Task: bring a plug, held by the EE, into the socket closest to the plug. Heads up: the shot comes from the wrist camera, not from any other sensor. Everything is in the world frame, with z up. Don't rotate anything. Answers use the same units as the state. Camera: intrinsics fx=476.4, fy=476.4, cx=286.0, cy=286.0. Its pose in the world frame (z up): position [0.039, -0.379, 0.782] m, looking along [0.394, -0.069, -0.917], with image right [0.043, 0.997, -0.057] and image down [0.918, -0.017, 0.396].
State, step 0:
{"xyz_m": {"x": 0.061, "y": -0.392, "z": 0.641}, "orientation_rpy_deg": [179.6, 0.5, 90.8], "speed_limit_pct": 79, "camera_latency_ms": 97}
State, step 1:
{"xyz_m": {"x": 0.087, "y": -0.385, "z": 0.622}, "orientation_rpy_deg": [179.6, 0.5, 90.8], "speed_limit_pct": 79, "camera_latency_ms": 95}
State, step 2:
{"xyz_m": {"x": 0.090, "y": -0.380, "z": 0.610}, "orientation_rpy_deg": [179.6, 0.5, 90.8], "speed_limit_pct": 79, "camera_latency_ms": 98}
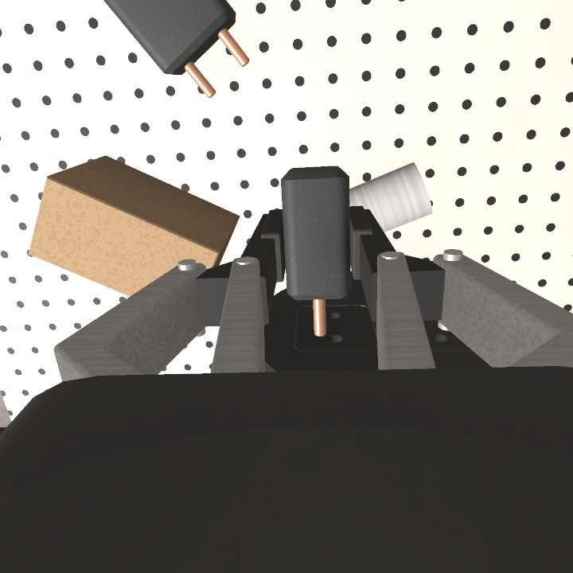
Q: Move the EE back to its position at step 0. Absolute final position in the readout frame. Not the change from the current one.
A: {"x": 0.061, "y": -0.392, "z": 0.641}

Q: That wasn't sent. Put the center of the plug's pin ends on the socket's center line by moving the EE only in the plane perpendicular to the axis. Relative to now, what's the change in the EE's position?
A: {"x": 0.000, "y": 0.006, "z": -0.002}
